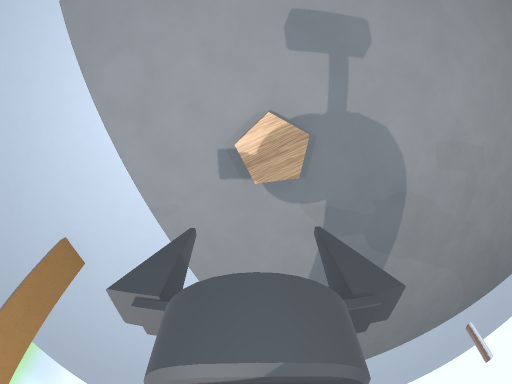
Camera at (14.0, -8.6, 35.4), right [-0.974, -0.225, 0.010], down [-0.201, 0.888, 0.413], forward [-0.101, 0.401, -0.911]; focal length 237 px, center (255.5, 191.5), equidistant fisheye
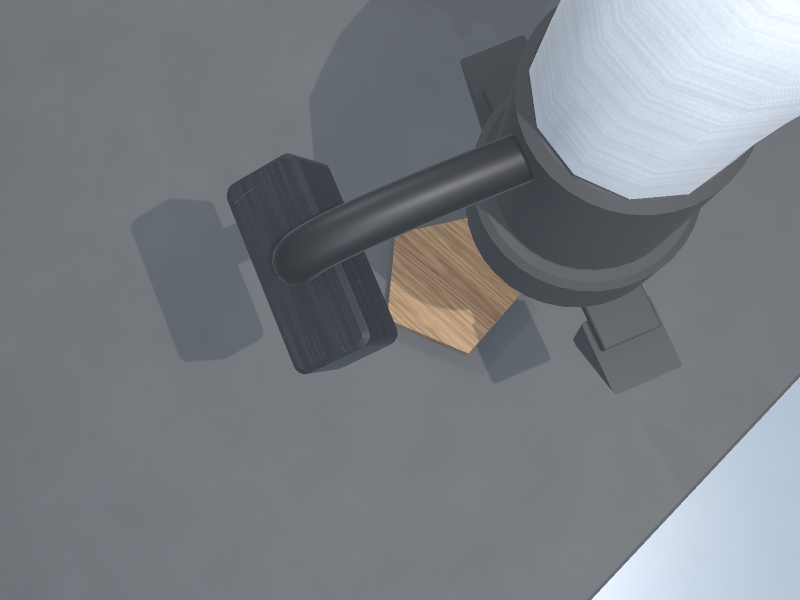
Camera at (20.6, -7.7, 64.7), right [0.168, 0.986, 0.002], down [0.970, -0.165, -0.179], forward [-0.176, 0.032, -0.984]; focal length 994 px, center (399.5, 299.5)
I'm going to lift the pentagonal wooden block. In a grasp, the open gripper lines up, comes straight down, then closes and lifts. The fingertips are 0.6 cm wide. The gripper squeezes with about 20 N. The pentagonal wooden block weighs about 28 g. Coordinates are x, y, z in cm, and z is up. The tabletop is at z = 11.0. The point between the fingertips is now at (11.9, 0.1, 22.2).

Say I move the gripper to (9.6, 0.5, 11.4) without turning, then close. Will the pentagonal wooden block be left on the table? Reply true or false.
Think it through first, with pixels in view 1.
Open fingertips: (237, 183) and (310, 182)
Their height above the table: 0.4 cm
Way in: clear.
The fingers overlap it by 0.8 cm from their tips.
They only catch its edge, so the first finger pushes it aside.
Answer: true

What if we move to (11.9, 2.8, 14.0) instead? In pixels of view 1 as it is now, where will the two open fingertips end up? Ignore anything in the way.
(209, 208) and (288, 207)

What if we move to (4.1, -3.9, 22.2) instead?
(324, 203) and (421, 200)

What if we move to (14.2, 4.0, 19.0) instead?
(174, 242) and (266, 243)

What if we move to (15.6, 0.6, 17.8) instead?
(164, 198) and (258, 197)

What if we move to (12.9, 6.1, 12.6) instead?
(200, 225) and (270, 225)

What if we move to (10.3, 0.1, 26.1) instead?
(211, 276) and (354, 271)
